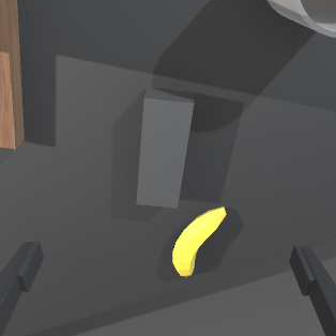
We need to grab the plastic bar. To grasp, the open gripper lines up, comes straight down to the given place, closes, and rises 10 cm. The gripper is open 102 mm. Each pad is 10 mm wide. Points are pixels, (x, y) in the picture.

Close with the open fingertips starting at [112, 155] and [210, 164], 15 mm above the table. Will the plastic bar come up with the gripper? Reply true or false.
true
